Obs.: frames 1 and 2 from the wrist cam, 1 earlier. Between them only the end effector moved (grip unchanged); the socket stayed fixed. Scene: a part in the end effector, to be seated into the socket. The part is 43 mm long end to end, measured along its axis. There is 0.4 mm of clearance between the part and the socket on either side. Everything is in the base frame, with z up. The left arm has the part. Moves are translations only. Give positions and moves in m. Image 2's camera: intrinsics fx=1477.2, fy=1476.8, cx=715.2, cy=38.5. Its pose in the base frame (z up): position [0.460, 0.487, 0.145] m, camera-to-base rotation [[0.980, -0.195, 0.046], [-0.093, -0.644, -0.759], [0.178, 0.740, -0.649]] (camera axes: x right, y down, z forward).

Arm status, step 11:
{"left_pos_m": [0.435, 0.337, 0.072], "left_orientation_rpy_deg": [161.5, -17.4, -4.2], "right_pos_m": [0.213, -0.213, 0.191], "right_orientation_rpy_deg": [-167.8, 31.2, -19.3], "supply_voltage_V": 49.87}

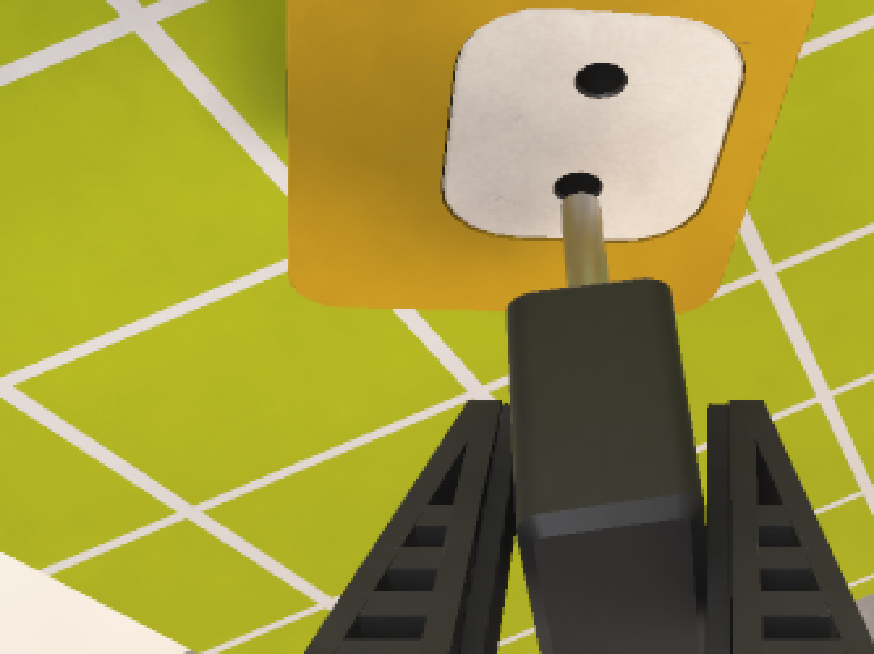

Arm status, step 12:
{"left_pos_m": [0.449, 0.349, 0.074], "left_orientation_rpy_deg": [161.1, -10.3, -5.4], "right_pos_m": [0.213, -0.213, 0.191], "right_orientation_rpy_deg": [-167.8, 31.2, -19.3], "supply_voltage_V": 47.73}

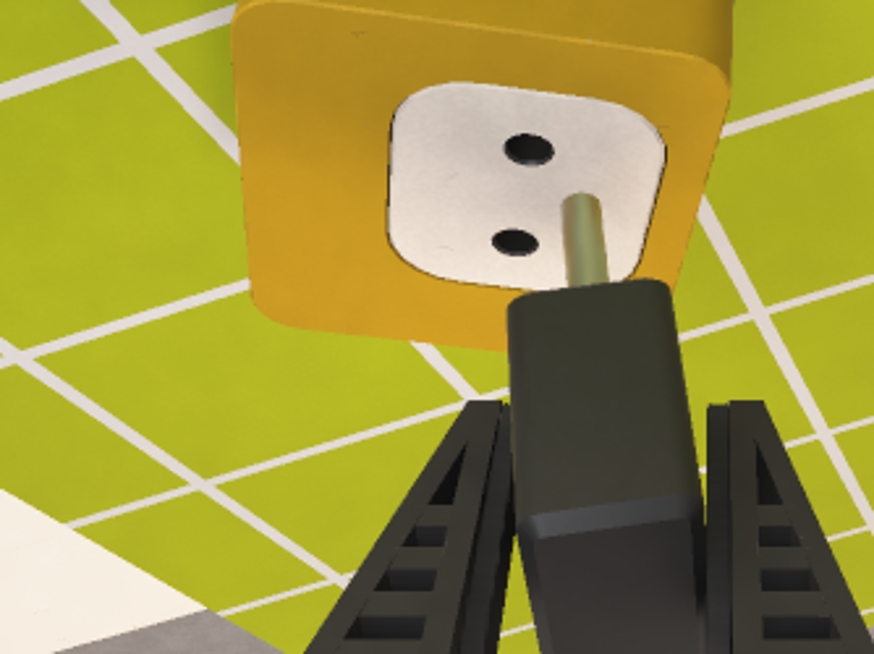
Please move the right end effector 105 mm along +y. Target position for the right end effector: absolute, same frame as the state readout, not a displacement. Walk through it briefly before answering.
Now at [0.213, -0.213, 0.191]
Move by [0.000, 0.105, 0.000]
x: 0.213 + 0.000 = 0.213
y: -0.213 + 0.105 = -0.108
z: 0.191 + 0.000 = 0.191
Final answer: [0.213, -0.108, 0.191]
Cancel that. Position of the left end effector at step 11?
[0.435, 0.337, 0.072]
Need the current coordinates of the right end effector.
[0.213, -0.213, 0.191]
